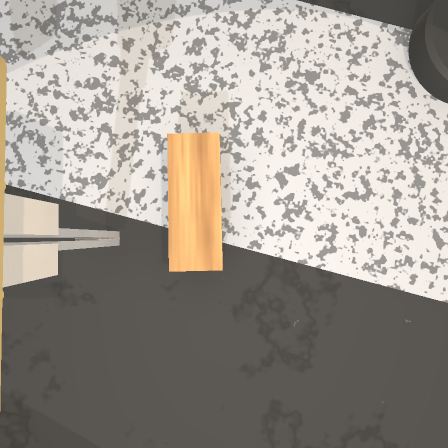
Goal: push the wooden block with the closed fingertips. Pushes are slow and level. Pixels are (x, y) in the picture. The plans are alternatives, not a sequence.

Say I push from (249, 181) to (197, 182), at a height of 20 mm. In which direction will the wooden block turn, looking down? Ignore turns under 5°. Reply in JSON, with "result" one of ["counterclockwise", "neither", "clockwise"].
{"result": "counterclockwise"}

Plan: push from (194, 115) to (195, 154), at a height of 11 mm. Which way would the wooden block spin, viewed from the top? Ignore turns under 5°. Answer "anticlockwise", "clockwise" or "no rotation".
no rotation

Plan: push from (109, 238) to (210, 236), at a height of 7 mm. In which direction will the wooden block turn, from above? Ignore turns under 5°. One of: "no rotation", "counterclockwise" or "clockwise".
counterclockwise

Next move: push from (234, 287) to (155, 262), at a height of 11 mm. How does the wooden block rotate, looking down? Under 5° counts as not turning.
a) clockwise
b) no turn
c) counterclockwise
a

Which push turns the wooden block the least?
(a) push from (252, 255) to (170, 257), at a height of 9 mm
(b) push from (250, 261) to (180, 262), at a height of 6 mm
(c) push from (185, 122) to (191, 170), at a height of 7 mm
(c)

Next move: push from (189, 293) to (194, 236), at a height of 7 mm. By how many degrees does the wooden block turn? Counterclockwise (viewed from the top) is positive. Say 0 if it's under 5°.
0
